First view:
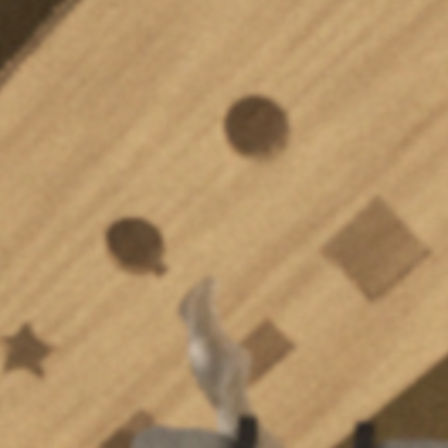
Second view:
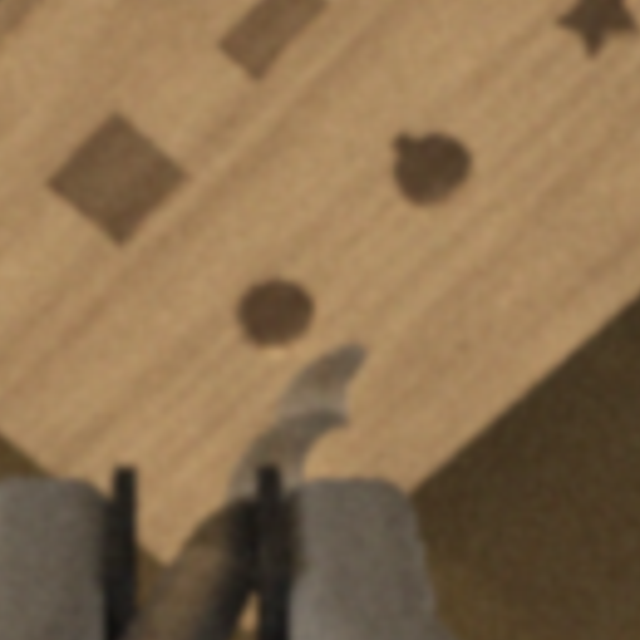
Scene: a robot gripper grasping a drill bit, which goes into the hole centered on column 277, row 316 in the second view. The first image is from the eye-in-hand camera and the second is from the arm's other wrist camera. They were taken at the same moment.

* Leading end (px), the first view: (198, 297)
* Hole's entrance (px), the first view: (254, 129)
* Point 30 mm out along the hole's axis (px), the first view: (233, 261)
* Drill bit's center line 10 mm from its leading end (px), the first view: (221, 363)
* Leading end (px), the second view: (340, 368)
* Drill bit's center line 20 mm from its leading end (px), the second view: (270, 484)
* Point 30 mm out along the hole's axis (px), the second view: (292, 518)
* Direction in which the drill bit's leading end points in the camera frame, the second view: [0.27, -0.34, 0.90]
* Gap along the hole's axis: 22.0 mm
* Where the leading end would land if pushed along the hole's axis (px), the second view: (323, 235)
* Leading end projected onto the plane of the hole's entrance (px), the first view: (217, 199)
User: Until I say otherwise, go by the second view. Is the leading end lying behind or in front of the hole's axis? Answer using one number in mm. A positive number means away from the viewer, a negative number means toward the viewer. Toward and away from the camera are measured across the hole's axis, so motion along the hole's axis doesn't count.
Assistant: -6.6
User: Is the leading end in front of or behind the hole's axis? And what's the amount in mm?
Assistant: In front, 6.6 mm
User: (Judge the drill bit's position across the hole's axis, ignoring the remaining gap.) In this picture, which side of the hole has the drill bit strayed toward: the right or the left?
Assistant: It has strayed toward the right.
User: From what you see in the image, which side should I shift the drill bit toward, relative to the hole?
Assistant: The left
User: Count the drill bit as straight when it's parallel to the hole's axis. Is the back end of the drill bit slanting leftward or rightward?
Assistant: It slants leftward.
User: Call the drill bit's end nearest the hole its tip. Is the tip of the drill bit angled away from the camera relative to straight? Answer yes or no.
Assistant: yes
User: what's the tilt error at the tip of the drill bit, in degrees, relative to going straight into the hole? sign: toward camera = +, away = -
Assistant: -8°
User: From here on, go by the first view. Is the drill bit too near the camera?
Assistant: No
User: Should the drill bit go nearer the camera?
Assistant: Yes
